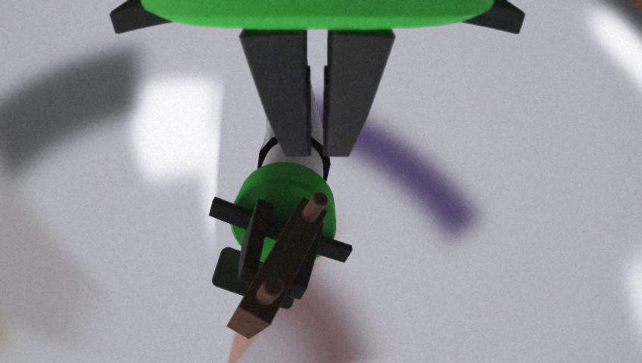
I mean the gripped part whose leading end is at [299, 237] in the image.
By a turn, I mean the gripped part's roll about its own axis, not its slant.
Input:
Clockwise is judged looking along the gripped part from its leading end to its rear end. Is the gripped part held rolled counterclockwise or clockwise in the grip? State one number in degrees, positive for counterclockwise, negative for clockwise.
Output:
-13

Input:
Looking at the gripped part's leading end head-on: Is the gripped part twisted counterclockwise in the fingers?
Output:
no

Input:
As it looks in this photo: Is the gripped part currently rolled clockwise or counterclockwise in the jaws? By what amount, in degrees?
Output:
clockwise, 13 degrees

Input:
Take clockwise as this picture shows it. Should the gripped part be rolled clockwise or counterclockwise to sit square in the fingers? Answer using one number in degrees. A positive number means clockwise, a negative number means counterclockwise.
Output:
-13
